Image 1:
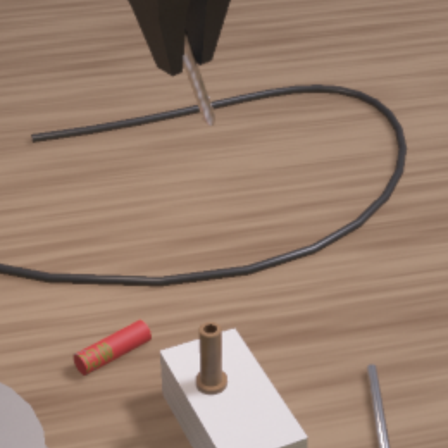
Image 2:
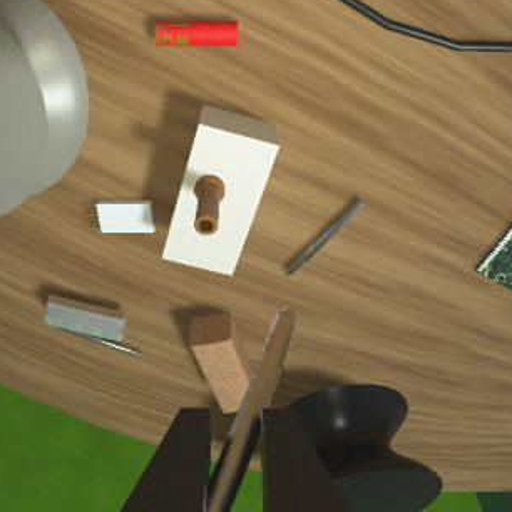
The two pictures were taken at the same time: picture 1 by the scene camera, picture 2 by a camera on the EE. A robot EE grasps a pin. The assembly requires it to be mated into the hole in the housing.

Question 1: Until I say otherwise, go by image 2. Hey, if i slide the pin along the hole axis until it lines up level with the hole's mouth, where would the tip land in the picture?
(268, 166)

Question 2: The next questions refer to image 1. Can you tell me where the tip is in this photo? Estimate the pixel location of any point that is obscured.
(211, 123)

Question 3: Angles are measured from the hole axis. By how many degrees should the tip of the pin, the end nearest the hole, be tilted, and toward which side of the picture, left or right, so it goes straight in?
13° to the left

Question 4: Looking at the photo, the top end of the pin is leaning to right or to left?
left

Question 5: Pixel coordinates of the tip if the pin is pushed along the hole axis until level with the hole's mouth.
(214, 275)

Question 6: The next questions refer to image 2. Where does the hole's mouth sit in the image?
(206, 226)

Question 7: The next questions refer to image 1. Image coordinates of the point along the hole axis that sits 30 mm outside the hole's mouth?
(208, 267)

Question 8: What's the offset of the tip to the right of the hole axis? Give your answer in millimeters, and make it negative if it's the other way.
2

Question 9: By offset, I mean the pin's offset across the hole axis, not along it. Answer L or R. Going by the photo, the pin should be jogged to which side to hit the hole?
L

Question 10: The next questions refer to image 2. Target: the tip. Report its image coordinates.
(288, 310)

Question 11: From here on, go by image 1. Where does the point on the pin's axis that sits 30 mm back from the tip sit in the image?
(189, 61)

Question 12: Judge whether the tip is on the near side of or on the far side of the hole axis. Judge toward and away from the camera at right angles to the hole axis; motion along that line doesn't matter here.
far side

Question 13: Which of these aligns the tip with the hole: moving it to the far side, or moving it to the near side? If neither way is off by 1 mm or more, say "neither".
near side

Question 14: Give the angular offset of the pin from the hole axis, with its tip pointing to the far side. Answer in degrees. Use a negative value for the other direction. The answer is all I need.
12

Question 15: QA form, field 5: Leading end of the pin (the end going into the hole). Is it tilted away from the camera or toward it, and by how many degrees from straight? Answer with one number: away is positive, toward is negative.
12°

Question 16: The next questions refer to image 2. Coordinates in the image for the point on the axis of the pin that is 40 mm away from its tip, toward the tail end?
(228, 475)

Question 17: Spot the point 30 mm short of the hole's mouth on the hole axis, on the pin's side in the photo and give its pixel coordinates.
(200, 278)

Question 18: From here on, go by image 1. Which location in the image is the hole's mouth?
(210, 328)

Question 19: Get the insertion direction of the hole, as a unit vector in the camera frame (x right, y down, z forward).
[-0.05, 0.77, 0.63]
